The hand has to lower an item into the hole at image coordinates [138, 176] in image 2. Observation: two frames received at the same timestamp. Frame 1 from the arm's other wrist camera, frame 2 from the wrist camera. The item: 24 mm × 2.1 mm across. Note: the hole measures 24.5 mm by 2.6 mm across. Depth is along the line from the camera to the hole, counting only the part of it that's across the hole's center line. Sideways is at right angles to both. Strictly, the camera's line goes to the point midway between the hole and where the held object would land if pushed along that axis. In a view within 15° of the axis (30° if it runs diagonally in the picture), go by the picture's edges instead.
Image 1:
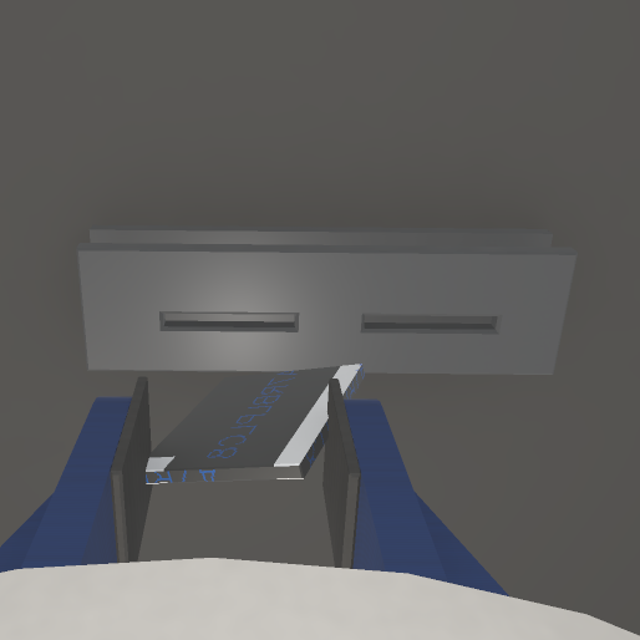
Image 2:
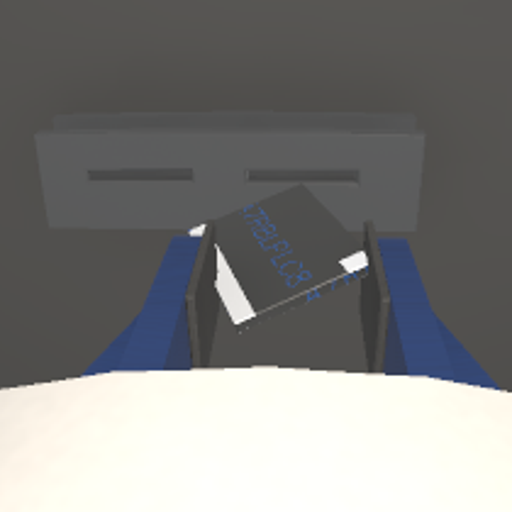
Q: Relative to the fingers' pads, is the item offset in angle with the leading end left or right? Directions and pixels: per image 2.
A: Left

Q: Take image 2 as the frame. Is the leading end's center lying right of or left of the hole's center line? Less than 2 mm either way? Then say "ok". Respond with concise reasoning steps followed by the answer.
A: Leading end at x=247, y=210, hole at x=138, y=176
Gap along the axis ≈ 20.4 mm
Pushed straight in, it lands at x=253, y=171
Its miss has a component of 106.1 px right
Scale that way ≈ 4.42 px/mm
Offset = 106.1 / 4.42 = 24.0 mm
Answer: Right

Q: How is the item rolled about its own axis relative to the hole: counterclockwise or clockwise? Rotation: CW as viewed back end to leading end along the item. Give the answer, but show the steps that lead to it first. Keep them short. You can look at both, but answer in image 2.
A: Across its leading end, its midline runs from x=190, y=234 to x=302, y=187
Matched to the hole, that would run from x=186, y=220 to x=304, y=202
So it's rolled about 16° counterclockwise
Answer: Counterclockwise

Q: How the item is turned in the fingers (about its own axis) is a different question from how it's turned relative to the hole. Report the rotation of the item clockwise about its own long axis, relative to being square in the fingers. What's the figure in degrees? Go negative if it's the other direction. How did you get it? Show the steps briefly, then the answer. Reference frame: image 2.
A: Across its leading end, its midline runs from x=190, y=234 to x=302, y=187
Square in the fingers, that would run from x=186, y=220 to x=304, y=201
So it's rolled about 16° counterclockwise
Answer: -16

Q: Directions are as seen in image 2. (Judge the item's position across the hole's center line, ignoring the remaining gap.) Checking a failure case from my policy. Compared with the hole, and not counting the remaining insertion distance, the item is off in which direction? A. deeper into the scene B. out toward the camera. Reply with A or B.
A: B

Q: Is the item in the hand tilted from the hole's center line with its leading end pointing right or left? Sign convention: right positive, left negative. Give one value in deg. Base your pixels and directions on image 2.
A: -19

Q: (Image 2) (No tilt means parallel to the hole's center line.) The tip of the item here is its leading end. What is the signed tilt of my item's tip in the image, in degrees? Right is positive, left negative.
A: -19°

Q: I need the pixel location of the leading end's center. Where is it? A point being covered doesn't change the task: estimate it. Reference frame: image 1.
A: x=292, y=376

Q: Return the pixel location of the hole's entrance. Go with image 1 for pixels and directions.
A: x=431, y=323

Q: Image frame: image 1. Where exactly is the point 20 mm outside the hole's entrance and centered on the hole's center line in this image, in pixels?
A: x=457, y=369

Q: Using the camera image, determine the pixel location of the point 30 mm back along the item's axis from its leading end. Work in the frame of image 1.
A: x=220, y=467

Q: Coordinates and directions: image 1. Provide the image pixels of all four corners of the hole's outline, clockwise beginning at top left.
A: x=365, y=316, x=498, y=317, x=496, y=330, x=364, y=329

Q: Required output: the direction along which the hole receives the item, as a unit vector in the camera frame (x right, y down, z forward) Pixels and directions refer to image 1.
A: [0.01, -0.43, 0.90]

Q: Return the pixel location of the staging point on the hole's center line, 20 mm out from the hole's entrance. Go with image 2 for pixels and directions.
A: x=116, y=214

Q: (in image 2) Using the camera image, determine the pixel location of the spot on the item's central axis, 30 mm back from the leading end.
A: x=303, y=290

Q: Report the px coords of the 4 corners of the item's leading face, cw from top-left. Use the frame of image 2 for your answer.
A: x=188, y=230, x=301, y=182, x=304, y=191, x=192, y=239

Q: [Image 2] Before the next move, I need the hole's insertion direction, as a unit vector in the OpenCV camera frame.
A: [0.01, -0.44, 0.90]

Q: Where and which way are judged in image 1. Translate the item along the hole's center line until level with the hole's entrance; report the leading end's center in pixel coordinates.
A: x=286, y=329
